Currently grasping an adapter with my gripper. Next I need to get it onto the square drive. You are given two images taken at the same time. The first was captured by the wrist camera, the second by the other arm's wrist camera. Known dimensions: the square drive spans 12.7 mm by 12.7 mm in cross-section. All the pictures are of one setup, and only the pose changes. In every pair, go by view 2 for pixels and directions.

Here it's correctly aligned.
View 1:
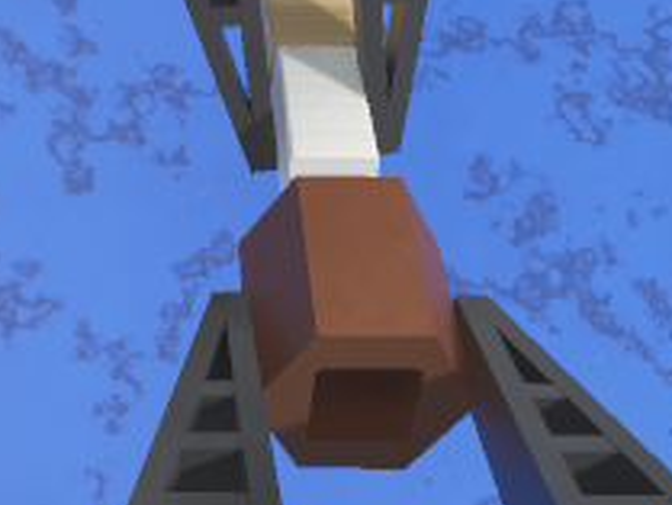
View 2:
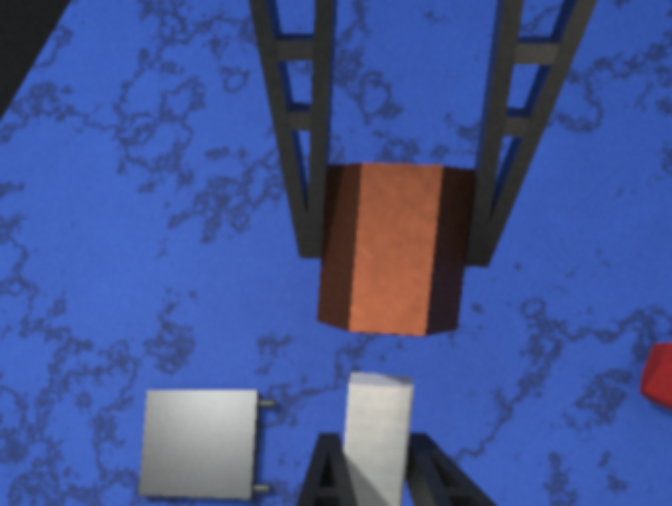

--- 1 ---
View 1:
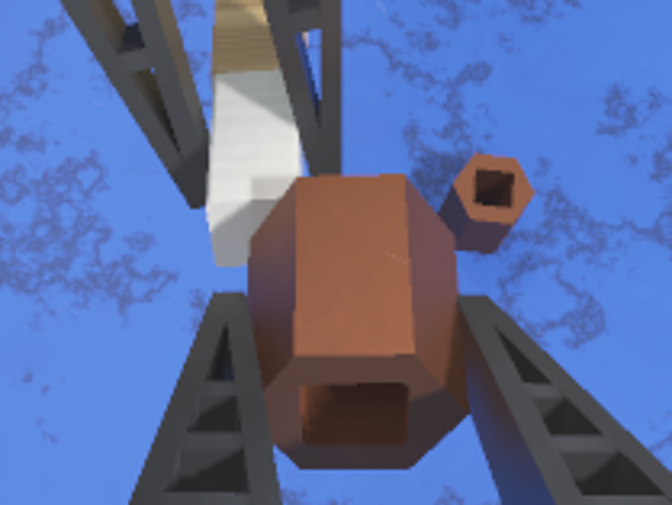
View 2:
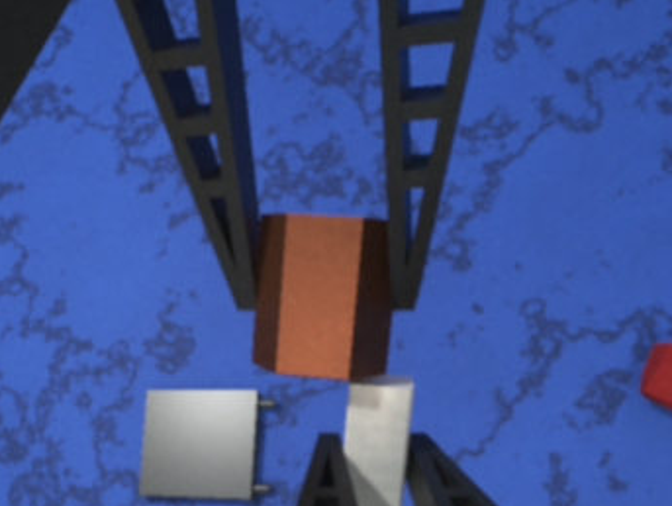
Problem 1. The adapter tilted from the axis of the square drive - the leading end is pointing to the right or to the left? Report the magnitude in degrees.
0.8° left

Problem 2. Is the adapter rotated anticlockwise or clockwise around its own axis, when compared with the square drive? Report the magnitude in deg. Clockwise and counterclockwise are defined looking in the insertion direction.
1.9° clockwise
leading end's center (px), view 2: x=317, y=369
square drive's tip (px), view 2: x=381, y=380
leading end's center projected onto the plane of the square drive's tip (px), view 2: x=317, y=375

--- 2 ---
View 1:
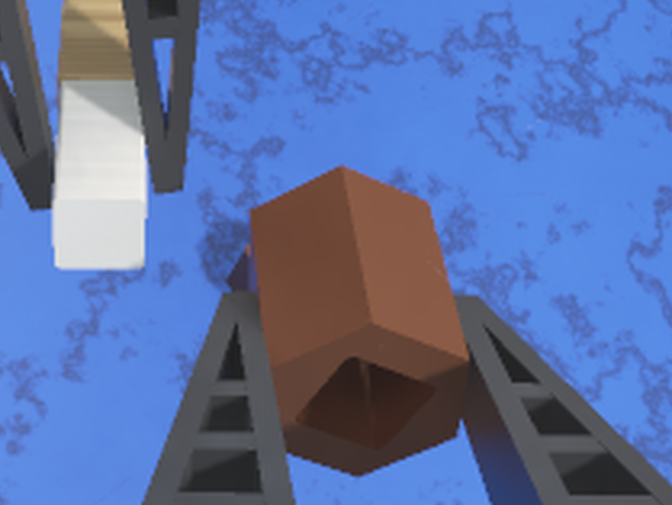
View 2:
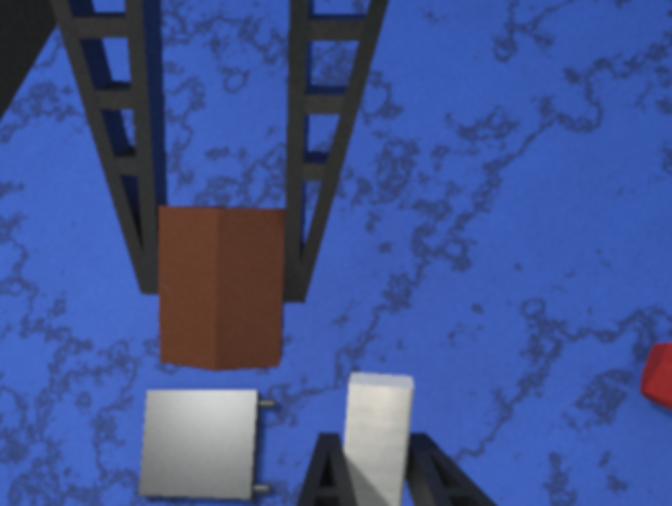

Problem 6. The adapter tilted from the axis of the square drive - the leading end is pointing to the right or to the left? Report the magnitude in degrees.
0.8° right

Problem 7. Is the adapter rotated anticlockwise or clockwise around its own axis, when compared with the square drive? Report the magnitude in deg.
26.2° clockwise
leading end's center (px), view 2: x=222, y=358
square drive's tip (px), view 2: x=381, y=380
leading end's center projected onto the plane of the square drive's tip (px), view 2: x=222, y=370

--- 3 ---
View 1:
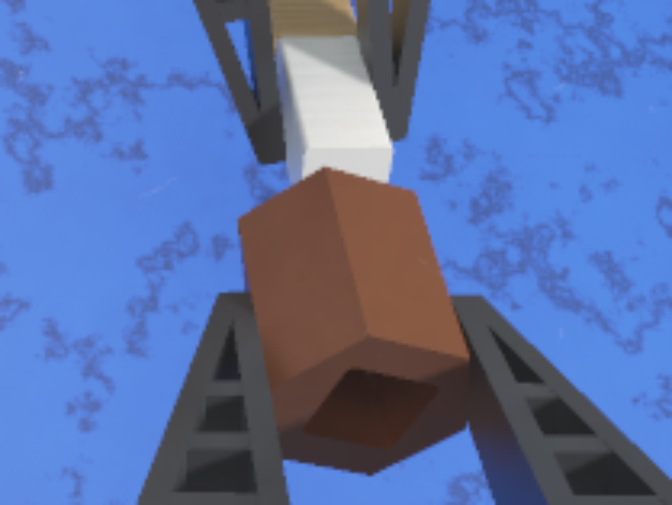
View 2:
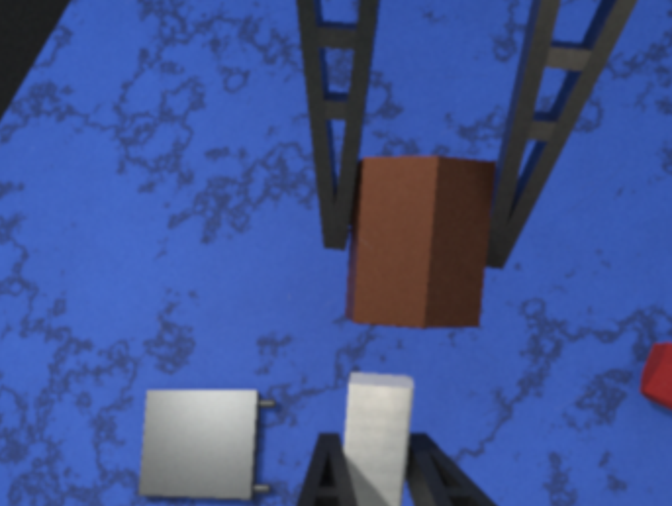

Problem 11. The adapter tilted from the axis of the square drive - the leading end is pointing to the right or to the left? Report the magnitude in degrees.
1.0° right

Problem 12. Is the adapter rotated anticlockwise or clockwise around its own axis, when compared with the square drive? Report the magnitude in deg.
21.4° clockwise
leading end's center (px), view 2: x=409, y=322
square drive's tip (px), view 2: x=381, y=380
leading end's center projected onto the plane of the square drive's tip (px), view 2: x=403, y=381

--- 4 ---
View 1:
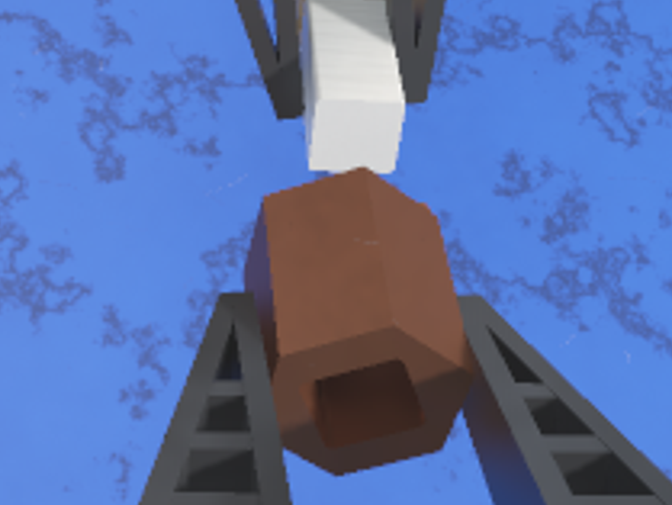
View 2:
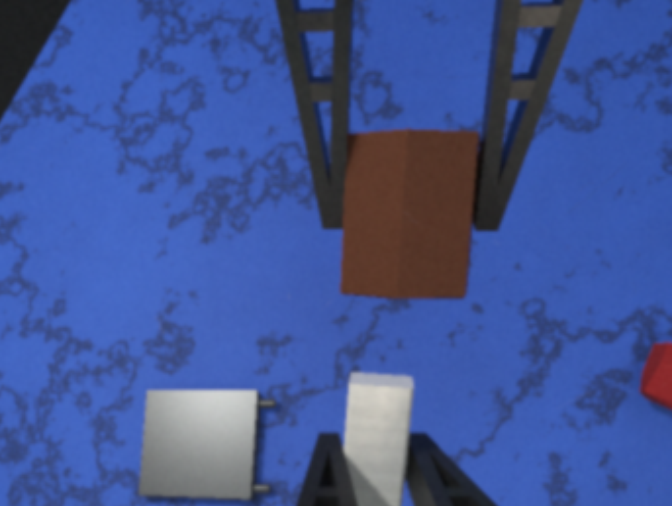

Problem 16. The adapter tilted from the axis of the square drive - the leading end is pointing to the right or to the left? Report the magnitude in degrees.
1.8° right

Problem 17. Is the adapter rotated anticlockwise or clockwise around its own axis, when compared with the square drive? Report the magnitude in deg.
22.5° anticlockwise
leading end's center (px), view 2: x=404, y=293
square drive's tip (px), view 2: x=381, y=380
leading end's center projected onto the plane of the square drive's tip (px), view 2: x=396, y=375
